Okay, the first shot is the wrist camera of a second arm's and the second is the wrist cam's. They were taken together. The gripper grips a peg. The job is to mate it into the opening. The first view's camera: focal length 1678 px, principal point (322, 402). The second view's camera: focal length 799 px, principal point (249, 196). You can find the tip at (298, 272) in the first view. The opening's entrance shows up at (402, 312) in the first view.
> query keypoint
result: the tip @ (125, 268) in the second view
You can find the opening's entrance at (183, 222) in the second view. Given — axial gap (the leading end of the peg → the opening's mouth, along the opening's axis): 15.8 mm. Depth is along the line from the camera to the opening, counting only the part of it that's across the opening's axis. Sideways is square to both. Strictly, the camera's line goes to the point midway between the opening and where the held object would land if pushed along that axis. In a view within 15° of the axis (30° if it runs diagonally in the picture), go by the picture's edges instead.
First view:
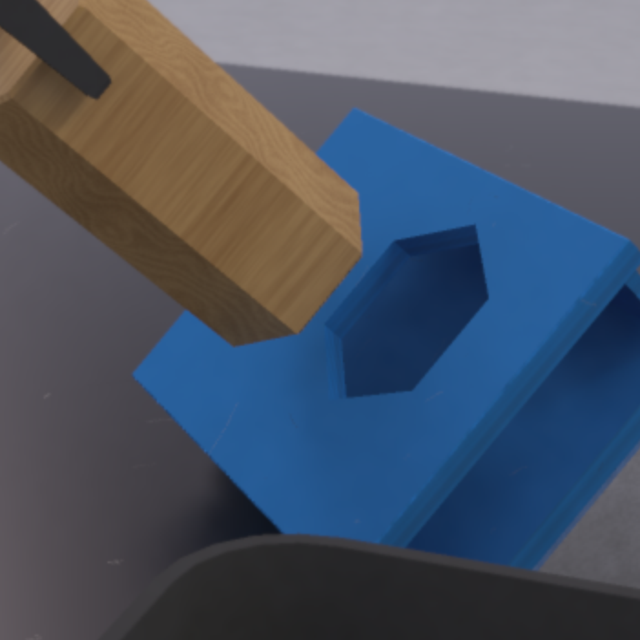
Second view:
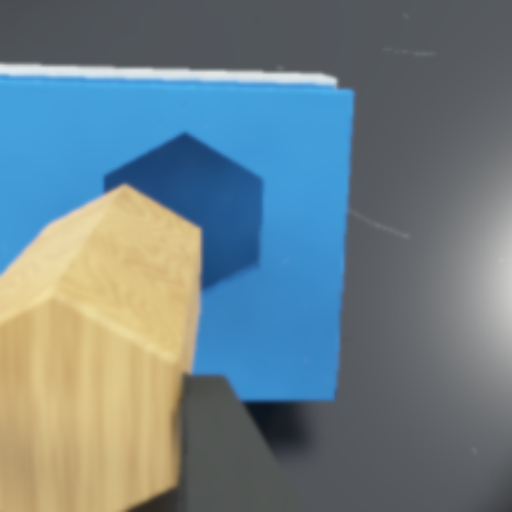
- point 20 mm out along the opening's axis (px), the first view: (335, 250)
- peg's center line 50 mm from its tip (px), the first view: (106, 108)
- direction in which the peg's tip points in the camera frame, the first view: [0.67, 0.54, 0.51]
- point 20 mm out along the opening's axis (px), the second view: (182, 243)
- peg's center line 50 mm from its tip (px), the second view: (82, 362)
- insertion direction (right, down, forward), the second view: [-0.07, -0.20, 0.98]
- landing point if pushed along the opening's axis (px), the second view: (131, 249)
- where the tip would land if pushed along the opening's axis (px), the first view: (351, 319)
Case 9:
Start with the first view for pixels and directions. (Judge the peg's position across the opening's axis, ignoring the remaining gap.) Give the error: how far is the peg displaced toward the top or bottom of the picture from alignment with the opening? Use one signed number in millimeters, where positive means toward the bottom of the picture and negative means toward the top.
+8 mm
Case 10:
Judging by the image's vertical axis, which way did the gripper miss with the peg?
Down
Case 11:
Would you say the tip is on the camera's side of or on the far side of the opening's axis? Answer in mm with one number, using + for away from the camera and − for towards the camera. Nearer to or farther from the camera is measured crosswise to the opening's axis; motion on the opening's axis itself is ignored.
12
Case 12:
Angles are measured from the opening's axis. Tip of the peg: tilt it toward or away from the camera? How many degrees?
Away, 2.9°
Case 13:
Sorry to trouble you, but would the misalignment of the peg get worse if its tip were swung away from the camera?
No
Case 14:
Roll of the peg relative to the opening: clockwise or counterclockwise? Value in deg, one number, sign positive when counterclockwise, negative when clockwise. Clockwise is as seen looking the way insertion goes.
0.0
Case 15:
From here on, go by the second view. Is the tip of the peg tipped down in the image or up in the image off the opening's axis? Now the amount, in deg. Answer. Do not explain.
up, 0.7°
